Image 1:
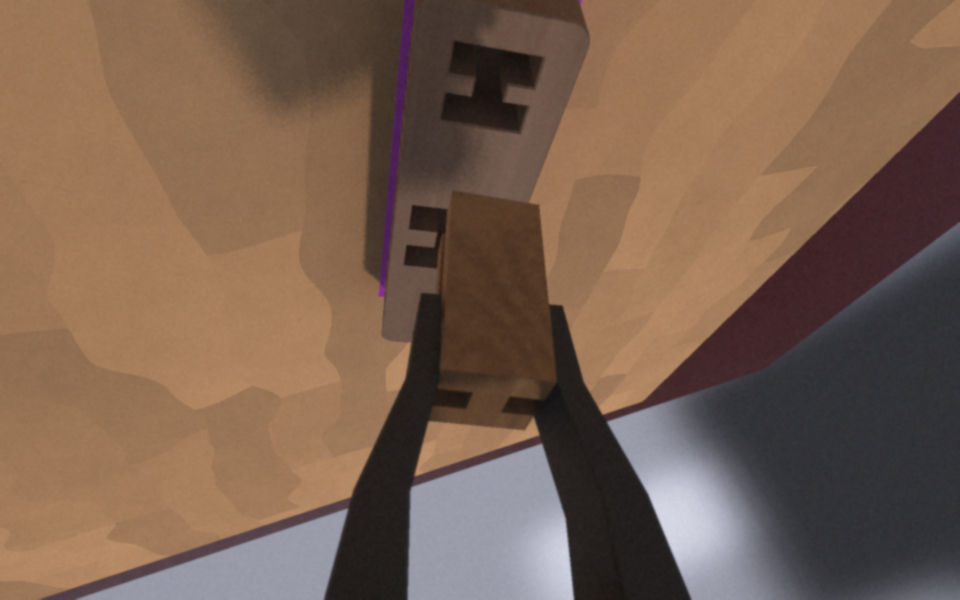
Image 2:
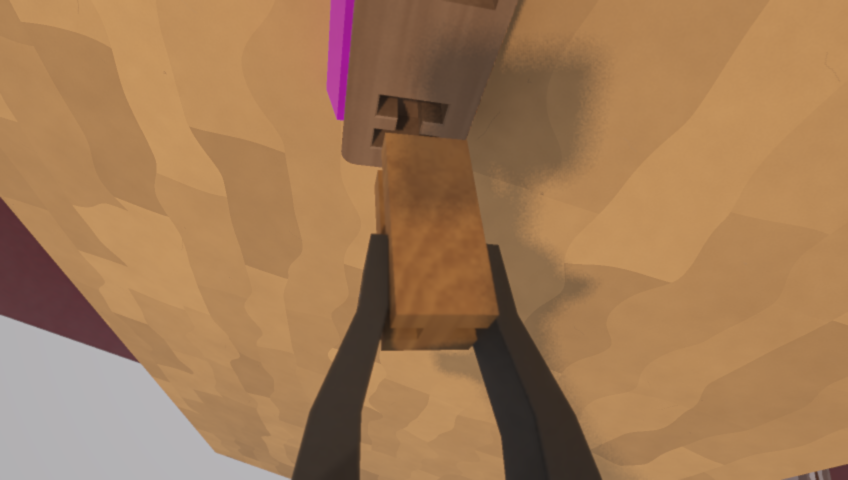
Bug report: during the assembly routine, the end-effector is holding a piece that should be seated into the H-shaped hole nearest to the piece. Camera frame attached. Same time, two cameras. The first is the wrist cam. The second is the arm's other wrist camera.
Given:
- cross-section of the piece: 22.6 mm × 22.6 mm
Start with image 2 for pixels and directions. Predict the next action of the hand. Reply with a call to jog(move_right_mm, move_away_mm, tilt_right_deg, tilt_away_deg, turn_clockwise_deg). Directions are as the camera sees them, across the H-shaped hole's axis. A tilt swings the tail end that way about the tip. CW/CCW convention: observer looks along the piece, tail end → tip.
jog(-2.7, 17.7, -3, -3, 0)
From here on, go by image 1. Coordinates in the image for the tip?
(486, 229)
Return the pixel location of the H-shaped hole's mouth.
(489, 91)
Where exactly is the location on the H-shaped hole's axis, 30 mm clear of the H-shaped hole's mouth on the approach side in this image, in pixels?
(496, 162)
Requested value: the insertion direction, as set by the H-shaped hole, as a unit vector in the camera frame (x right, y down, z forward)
[-0.04, -0.82, 0.57]
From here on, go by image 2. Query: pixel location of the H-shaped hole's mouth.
(408, 127)
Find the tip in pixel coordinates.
(418, 164)
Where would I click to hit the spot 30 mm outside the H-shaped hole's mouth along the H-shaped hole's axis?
(410, 190)
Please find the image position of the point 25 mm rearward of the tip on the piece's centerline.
(426, 237)
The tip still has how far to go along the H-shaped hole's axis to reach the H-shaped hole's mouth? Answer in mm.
35.7 mm
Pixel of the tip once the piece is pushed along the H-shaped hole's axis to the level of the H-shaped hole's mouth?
(414, 85)
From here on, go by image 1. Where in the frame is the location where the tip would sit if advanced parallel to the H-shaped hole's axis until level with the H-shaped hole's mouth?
(480, 143)
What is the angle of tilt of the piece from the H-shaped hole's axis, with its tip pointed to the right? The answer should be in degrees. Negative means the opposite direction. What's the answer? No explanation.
2
